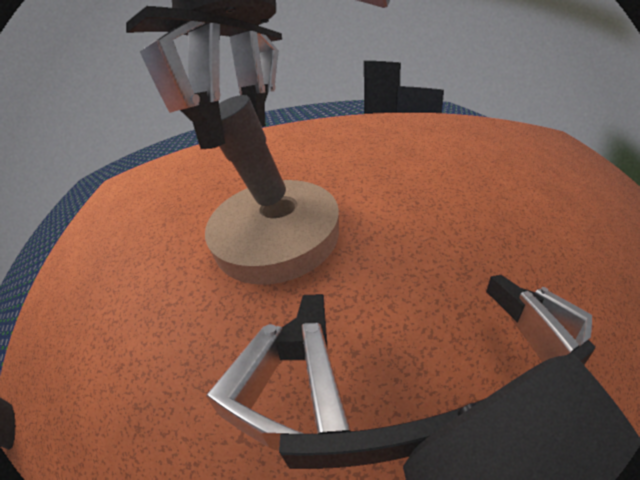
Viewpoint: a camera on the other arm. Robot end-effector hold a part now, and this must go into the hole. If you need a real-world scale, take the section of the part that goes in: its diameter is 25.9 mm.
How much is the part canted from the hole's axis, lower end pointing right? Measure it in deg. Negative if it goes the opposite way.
11.1
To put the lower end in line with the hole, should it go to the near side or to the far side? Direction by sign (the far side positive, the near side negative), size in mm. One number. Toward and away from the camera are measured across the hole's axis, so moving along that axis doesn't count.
-5
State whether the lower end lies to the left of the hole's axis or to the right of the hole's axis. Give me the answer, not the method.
left
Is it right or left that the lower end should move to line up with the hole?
right
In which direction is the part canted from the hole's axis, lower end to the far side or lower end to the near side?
far side
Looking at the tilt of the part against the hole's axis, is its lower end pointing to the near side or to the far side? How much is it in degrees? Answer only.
far side, 15.3 degrees
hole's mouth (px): [278, 206]
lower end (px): [270, 192]
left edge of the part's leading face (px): [254, 198]
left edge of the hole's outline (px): [261, 210]
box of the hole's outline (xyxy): [261, 197, 294, 216]
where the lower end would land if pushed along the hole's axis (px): [272, 204]
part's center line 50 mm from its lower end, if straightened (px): [257, 130]
